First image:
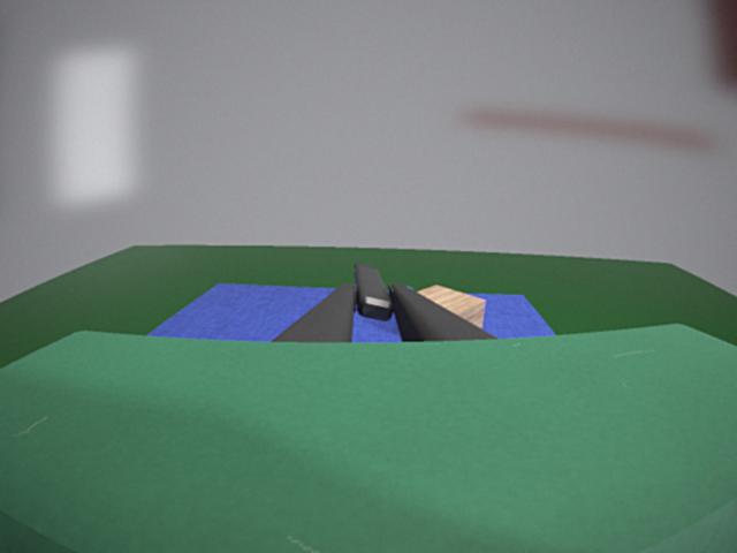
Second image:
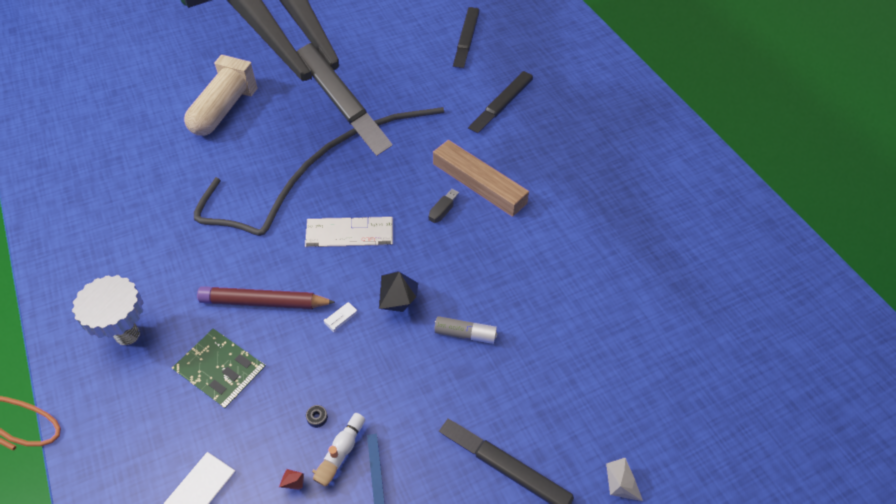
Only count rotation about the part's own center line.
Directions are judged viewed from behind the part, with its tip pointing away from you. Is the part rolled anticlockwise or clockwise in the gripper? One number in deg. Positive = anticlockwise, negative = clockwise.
-14

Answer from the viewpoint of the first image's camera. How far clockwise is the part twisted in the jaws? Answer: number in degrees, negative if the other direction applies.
14

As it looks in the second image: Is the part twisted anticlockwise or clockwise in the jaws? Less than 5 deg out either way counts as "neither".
Anticlockwise
